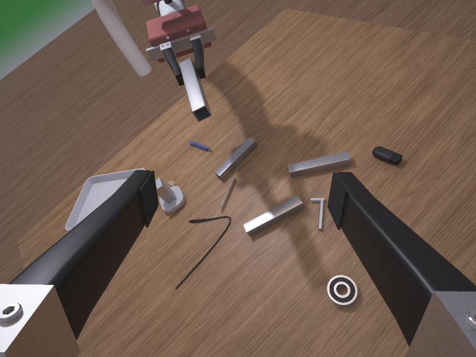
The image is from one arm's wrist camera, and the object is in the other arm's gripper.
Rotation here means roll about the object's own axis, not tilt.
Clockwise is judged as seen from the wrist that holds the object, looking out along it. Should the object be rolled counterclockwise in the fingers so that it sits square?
Yes

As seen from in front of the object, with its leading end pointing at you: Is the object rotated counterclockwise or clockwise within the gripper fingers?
Counterclockwise

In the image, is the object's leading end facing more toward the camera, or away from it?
Toward

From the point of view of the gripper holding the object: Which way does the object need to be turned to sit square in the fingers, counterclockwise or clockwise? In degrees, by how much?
Counterclockwise, 10 deg
